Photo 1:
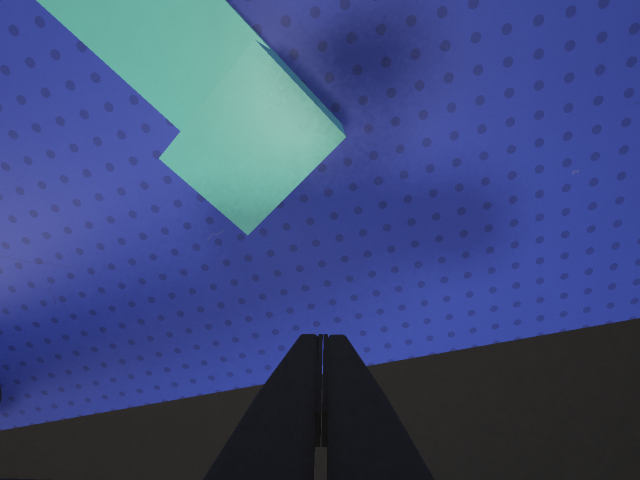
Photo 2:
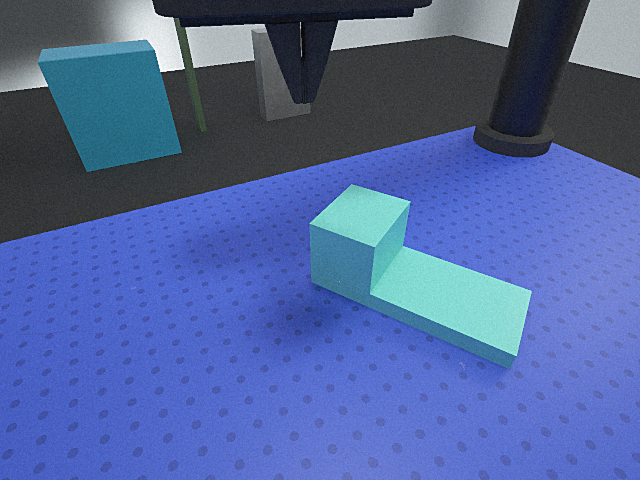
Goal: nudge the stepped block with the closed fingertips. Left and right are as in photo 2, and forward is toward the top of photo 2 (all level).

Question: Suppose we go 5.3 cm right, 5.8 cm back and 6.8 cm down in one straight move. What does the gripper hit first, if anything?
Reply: The stepped block
